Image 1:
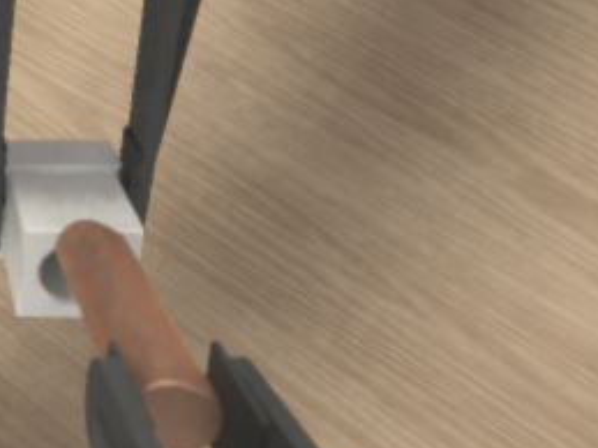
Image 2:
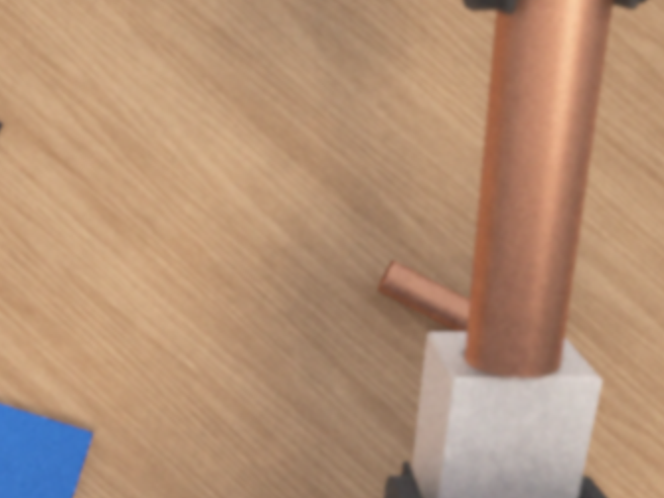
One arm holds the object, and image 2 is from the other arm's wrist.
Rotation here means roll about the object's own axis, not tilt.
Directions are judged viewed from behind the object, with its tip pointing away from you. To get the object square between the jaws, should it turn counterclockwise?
yes

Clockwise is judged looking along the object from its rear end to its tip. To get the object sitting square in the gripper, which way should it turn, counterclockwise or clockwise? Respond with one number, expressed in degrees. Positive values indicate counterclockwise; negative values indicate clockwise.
25

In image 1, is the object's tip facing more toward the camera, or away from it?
away
